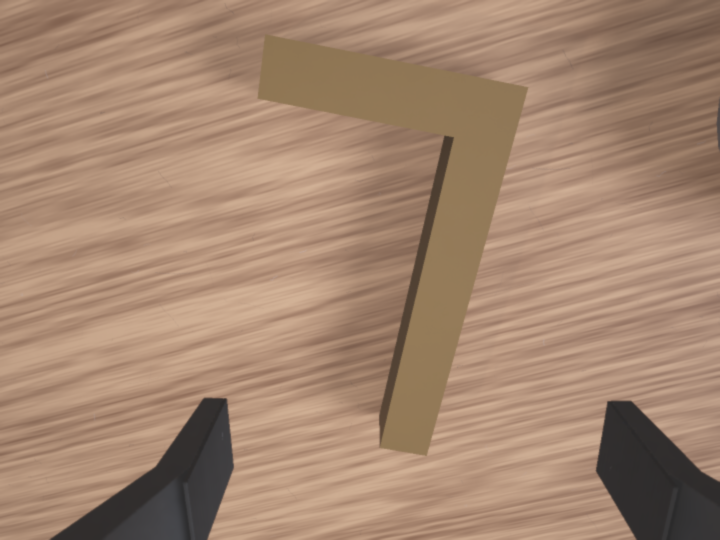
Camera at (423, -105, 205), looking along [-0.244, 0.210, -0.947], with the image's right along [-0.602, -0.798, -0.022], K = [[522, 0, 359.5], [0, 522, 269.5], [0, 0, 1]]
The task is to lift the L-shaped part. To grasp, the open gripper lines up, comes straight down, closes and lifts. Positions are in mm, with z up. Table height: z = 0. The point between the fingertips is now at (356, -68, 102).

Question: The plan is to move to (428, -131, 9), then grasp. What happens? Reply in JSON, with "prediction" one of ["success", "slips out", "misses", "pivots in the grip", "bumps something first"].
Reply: {"prediction": "bumps something first"}
